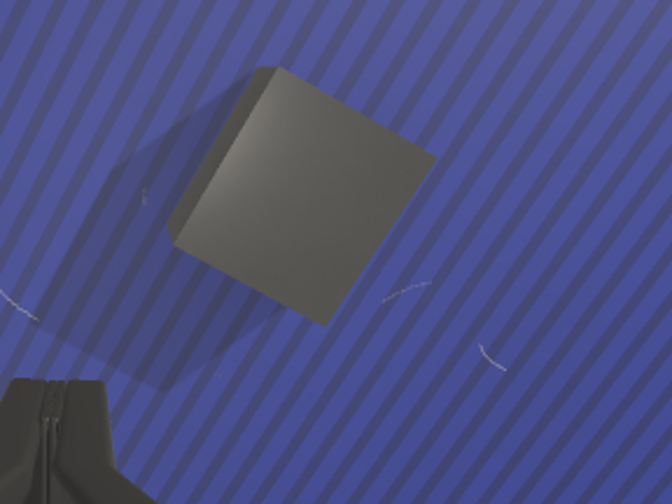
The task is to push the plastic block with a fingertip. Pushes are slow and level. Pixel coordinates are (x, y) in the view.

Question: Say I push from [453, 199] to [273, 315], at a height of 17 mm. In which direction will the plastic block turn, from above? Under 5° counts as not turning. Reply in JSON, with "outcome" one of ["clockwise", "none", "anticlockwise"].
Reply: {"outcome": "clockwise"}
